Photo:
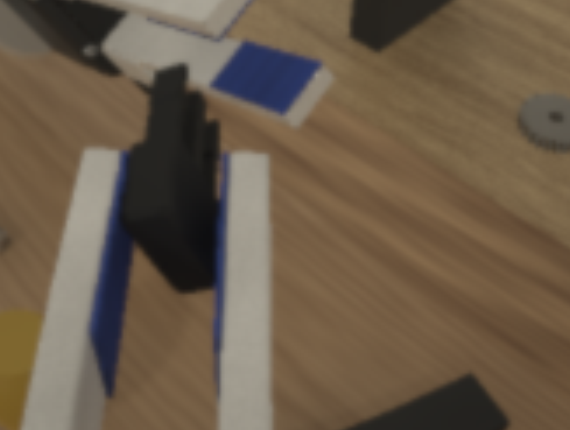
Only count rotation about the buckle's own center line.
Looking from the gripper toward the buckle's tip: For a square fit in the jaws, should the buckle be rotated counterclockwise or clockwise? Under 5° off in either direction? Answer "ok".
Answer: Clockwise
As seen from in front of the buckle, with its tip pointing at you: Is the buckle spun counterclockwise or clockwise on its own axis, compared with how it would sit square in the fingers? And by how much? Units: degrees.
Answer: Clockwise, 22°
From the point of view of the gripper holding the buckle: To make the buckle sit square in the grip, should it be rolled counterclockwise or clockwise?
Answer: Clockwise
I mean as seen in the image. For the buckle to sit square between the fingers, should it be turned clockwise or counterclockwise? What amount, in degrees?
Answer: Clockwise, 22°
